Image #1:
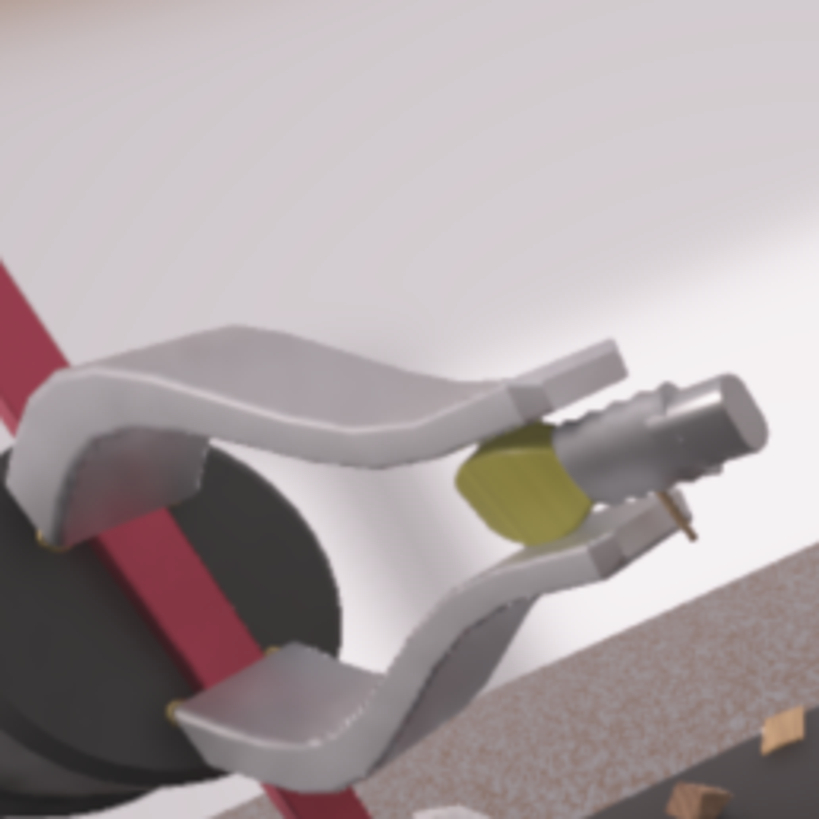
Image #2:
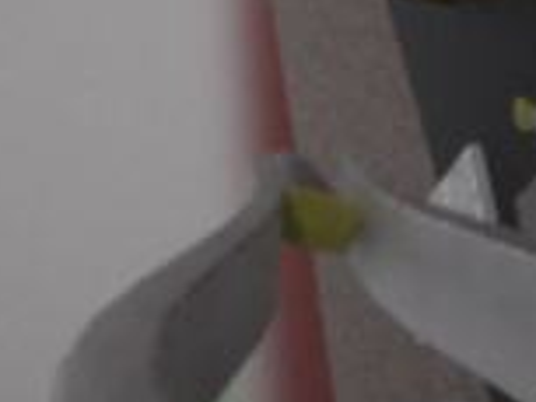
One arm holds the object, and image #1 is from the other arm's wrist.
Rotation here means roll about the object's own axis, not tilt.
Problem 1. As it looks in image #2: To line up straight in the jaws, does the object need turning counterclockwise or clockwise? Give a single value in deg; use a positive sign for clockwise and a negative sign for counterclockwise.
-16

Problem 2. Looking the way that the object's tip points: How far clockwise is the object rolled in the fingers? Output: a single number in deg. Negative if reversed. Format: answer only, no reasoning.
16

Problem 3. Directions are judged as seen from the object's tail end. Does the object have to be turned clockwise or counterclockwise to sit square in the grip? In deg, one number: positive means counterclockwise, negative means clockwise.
16

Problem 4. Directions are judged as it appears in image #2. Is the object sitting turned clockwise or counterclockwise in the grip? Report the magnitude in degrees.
Clockwise, 16°
